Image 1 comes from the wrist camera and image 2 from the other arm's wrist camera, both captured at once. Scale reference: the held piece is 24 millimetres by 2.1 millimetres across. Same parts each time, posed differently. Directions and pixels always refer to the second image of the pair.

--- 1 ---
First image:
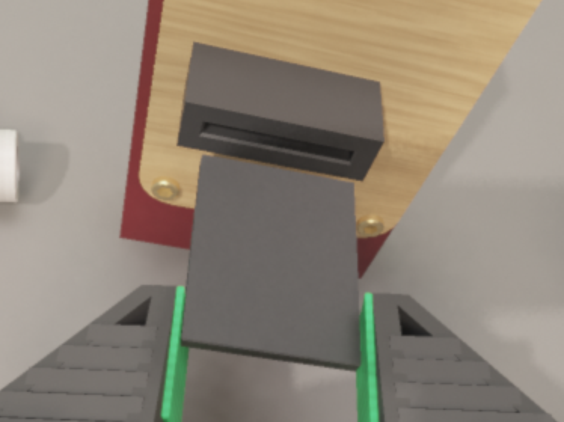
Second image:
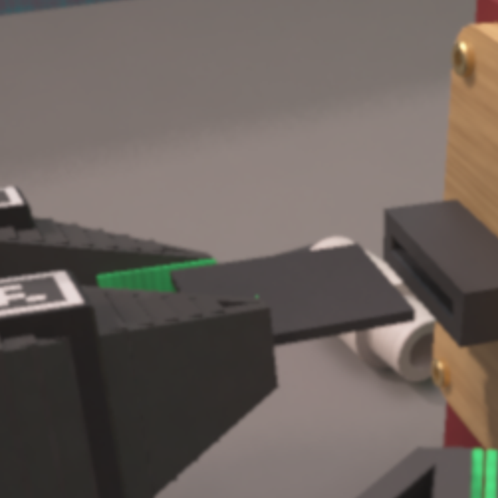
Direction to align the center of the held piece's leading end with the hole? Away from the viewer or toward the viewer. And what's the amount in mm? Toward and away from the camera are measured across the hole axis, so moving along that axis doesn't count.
0 mm
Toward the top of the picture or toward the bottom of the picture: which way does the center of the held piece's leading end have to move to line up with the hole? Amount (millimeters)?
0 mm
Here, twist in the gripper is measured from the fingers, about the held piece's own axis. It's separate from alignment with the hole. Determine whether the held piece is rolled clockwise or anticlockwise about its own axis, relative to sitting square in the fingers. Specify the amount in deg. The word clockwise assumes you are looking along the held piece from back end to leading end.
13 deg clockwise
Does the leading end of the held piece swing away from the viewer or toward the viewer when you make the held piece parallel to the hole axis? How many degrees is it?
0 deg
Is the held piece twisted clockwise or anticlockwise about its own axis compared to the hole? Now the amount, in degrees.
0 deg

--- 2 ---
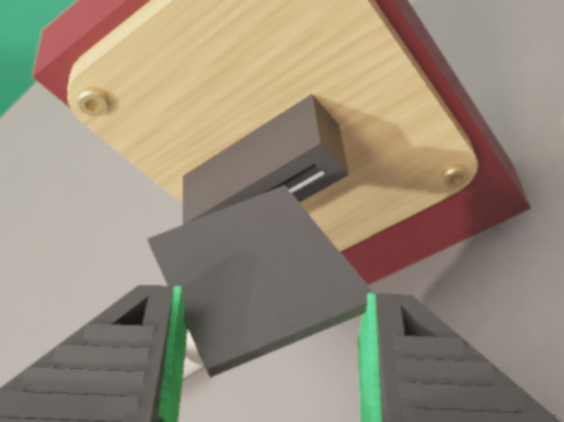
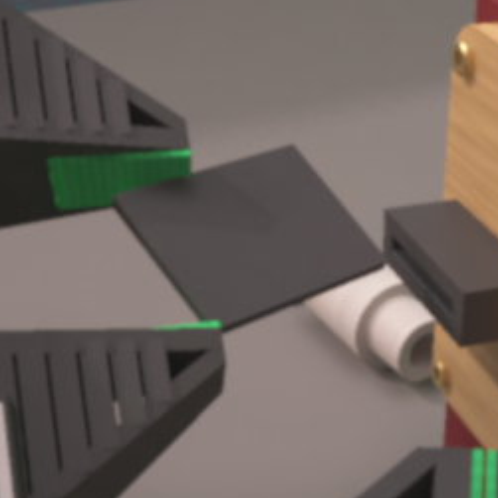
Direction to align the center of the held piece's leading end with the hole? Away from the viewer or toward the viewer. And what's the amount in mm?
7 mm away
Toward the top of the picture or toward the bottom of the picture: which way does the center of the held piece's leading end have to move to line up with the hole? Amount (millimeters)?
12 mm down
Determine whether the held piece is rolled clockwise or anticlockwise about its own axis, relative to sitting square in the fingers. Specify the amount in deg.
13 deg anticlockwise
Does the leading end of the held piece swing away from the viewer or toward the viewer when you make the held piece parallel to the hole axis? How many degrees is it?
20 deg toward
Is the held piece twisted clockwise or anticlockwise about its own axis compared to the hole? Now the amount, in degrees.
28 deg clockwise

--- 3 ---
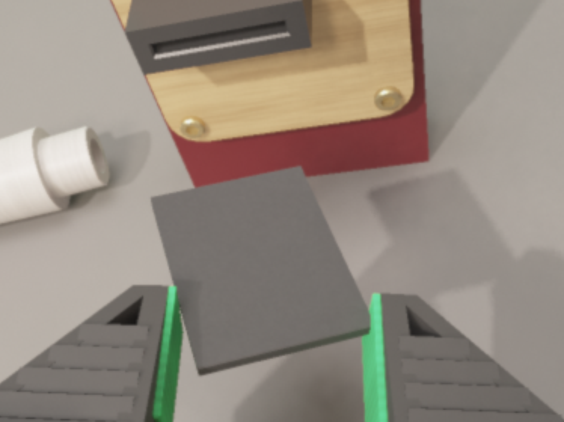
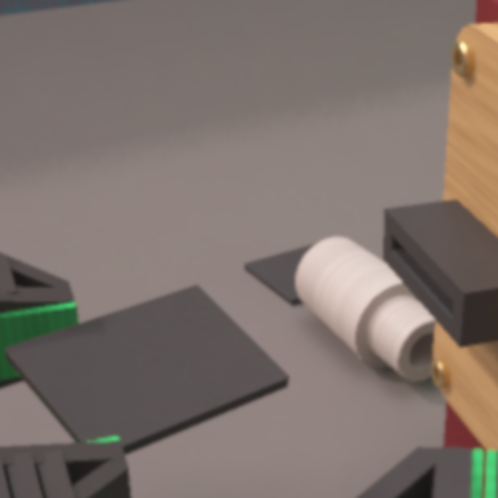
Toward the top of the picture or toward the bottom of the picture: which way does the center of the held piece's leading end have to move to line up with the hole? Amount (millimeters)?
5 mm up
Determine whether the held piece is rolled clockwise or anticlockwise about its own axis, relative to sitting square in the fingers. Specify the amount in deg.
1 deg anticlockwise
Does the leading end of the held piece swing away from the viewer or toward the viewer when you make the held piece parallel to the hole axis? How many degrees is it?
17 deg toward
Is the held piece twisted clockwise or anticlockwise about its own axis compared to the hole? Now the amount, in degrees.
13 deg clockwise

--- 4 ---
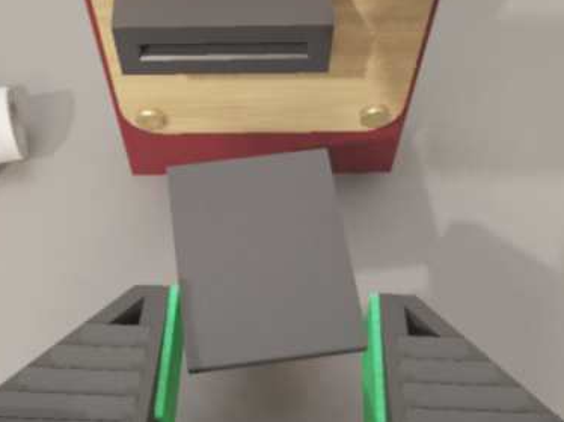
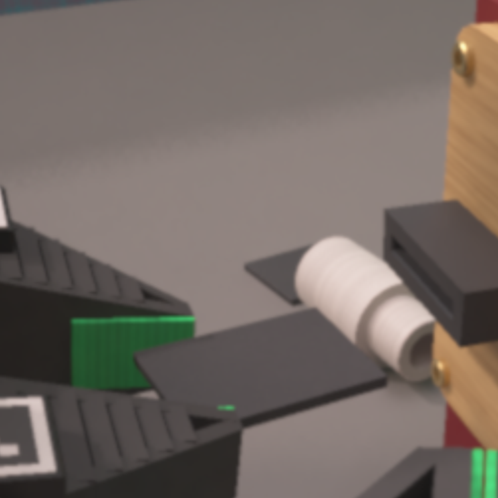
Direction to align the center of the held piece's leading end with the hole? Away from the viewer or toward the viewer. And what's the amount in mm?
2 mm toward
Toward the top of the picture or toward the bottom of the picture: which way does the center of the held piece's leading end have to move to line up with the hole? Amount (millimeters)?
9 mm up
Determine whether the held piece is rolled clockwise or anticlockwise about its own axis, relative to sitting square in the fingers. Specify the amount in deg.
0 deg
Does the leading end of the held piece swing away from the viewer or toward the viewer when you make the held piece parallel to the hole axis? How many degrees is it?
6 deg toward
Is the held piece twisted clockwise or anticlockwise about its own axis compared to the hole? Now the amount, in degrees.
0 deg

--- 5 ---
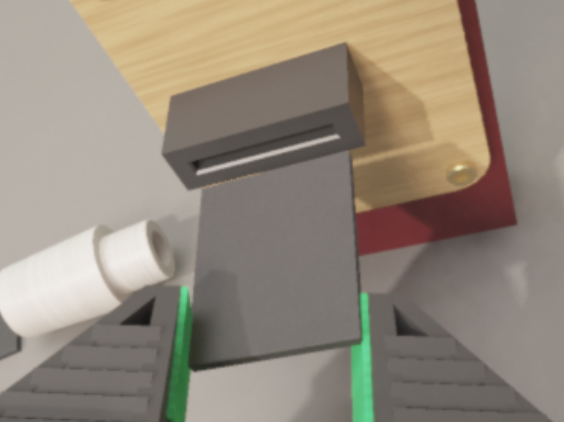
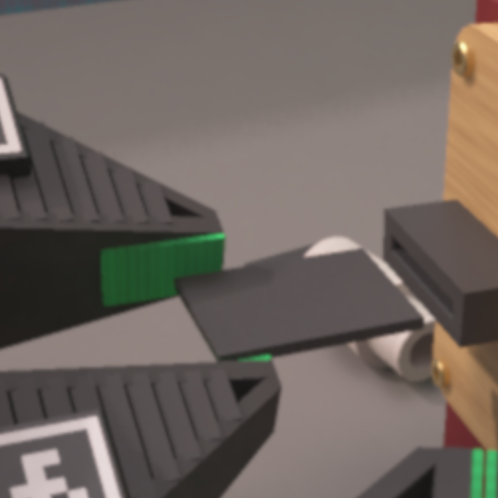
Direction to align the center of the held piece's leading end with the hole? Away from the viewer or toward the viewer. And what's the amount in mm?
2 mm away
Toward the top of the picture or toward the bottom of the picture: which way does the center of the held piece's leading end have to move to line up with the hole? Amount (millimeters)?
1 mm up
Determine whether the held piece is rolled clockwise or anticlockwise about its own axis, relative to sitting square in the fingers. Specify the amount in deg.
22 deg anticlockwise
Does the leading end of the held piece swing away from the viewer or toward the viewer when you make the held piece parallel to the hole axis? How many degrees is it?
1 deg toward
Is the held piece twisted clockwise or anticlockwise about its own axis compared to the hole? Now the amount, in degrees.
1 deg clockwise

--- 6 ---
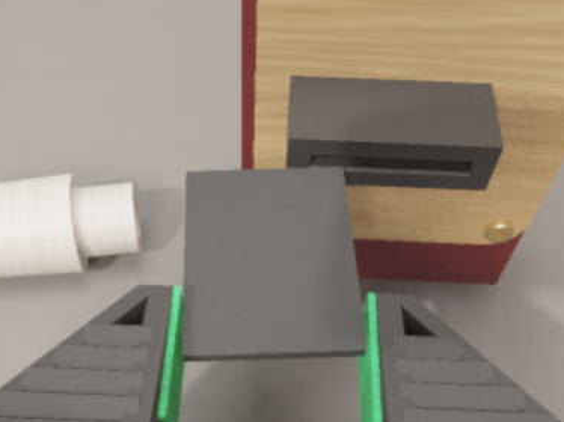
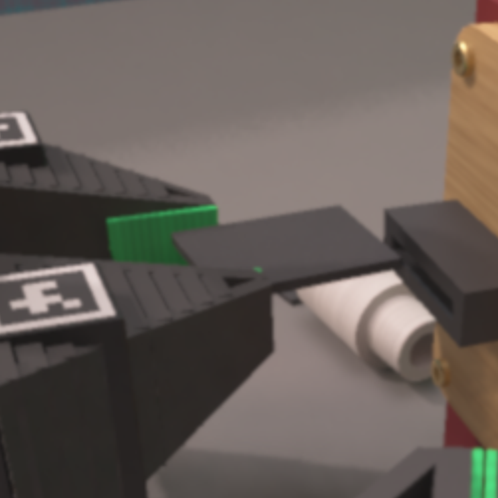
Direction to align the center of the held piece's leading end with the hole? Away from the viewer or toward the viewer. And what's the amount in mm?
18 mm toward
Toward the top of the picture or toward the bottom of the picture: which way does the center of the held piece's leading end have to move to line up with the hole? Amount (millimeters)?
8 mm down
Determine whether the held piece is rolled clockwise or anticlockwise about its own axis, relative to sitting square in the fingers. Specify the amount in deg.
0 deg
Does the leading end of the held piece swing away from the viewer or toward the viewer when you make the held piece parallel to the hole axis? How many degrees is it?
4 deg toward
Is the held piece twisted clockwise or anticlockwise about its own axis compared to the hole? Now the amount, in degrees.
1 deg anticlockwise
